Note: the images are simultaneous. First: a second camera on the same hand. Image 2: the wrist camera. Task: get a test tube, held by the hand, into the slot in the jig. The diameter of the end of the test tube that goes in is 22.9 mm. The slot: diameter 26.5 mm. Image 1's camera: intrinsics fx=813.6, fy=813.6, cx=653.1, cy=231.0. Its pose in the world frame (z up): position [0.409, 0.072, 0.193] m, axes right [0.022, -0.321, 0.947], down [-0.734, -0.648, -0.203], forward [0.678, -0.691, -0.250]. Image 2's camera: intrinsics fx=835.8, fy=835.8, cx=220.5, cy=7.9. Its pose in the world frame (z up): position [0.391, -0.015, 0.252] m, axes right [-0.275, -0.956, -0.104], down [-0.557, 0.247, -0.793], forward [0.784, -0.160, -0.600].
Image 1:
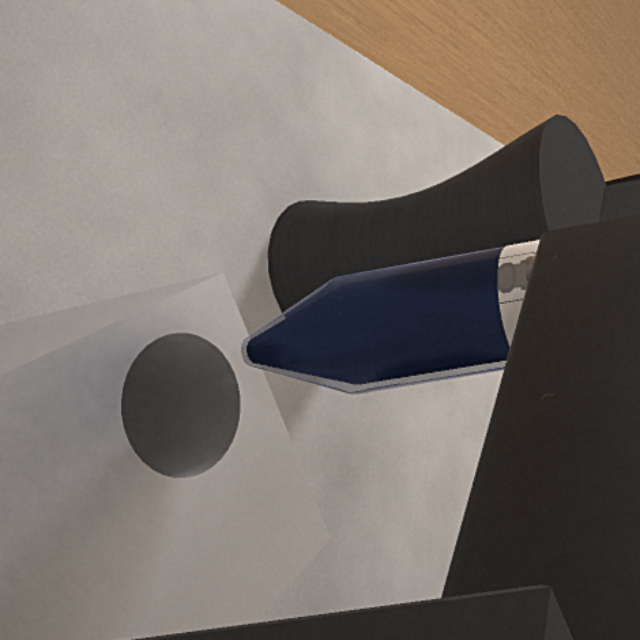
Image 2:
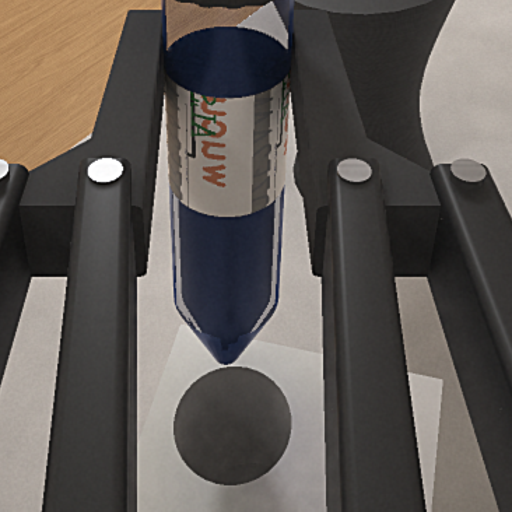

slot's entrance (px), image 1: (185,403)
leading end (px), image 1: (250,351)
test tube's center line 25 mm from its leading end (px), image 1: (371,331)
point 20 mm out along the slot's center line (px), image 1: (275,387)
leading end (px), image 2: (225,353)
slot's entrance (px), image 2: (232,422)
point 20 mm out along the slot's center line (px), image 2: (222,374)
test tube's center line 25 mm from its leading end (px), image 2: (226,278)
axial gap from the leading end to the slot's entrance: 7.1 mm
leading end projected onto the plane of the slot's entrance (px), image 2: (229,370)
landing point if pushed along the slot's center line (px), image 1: (220,357)
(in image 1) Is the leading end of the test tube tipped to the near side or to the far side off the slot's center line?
near side
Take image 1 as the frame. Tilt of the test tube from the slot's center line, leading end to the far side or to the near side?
near side
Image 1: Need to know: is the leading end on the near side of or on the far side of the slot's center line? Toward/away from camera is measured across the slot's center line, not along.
far side
